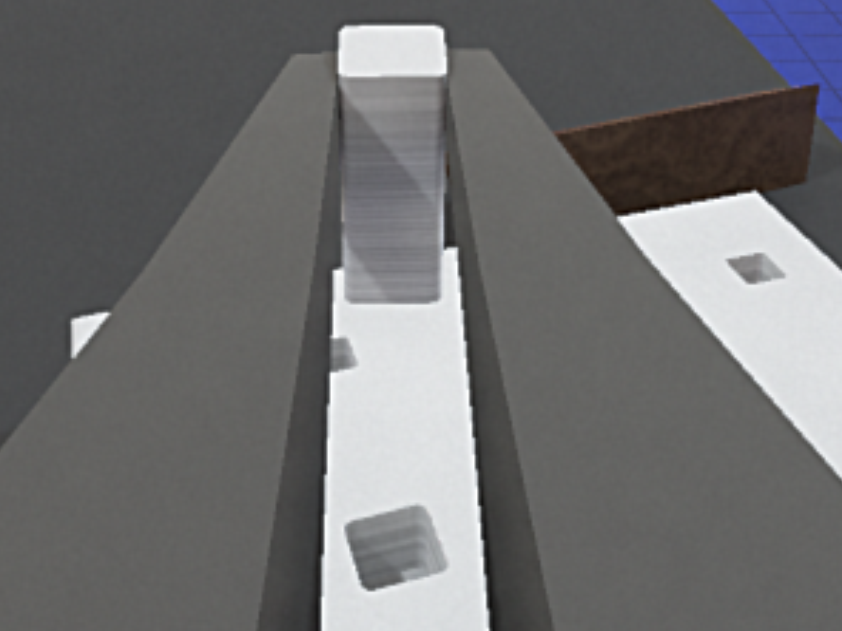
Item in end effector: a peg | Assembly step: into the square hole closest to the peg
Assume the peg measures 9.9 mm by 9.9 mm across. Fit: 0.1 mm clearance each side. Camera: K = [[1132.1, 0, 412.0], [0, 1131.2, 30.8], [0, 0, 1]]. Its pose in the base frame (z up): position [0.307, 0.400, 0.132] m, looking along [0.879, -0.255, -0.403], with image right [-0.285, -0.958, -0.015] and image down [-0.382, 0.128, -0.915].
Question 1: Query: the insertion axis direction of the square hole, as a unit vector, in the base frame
[0.00, 0.00, -1.00]
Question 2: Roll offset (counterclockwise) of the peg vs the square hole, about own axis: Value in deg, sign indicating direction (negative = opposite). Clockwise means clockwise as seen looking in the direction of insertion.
-15
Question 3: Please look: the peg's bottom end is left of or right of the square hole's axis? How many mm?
1 mm right
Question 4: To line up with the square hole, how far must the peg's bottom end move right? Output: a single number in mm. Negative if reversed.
-1
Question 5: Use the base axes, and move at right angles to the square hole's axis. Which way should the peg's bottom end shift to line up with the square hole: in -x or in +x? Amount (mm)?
3 mm -x
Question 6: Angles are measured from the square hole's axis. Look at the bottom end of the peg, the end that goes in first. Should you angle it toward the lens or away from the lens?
toward
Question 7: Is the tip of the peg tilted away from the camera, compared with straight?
Yes
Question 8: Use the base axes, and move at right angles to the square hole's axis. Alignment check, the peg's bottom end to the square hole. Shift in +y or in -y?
+y
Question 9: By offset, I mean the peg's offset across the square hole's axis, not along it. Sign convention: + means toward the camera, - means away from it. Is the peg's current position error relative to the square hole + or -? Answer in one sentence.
The error is -.
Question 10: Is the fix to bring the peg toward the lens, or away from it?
Toward the lens, 3 mm.
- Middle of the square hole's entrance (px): x=394, y=545
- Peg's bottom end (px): x=392, y=272
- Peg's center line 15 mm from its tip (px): x=392, y=151
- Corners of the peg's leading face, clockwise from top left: x=346, y=243, x=438, y=241, x=442, y=303, x=343, y=304
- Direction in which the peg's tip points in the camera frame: [-0.01, 0.89, 0.46]
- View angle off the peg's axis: 51 degrees
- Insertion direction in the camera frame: [0.01, 0.92, 0.40]
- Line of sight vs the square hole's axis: 42 degrees
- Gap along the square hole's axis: 36 mm
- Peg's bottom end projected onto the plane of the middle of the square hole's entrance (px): x=399, y=525
